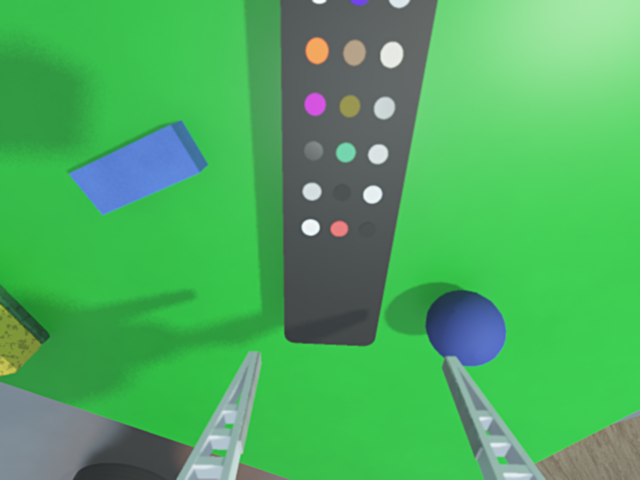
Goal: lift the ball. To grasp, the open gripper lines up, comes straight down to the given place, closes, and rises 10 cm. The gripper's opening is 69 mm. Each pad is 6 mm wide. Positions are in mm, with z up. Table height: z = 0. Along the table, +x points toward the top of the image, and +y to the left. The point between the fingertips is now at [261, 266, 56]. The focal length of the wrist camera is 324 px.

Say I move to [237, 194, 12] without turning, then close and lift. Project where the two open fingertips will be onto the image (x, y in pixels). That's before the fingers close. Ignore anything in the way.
[414, 322] and [545, 326]

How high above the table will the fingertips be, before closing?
12 mm

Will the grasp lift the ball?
Yes.

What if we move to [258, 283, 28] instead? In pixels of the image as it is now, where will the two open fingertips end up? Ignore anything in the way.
[235, 312] and [386, 316]
